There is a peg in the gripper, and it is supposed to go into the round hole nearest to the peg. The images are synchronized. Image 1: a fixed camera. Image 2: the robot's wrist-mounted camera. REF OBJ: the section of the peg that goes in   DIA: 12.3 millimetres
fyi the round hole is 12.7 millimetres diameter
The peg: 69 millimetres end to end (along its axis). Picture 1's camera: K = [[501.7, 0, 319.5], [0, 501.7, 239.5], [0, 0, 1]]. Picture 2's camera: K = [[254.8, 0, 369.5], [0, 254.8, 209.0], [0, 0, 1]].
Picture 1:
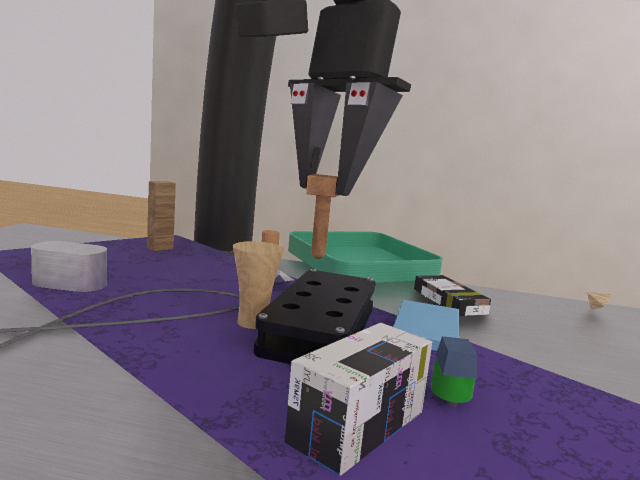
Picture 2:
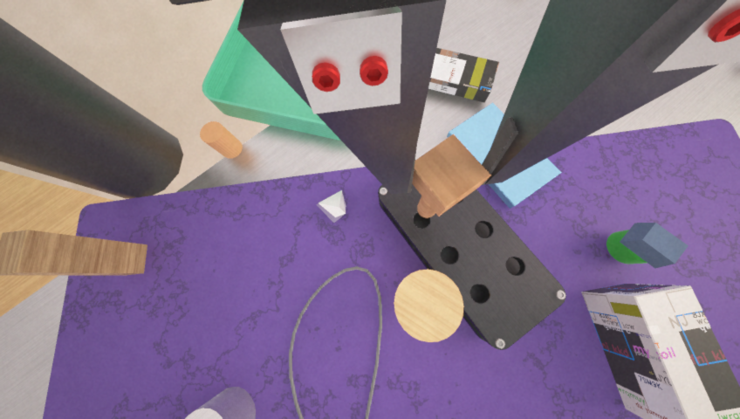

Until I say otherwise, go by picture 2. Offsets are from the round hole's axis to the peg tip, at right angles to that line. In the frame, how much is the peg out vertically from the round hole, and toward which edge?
1.7 mm, toward the top edge
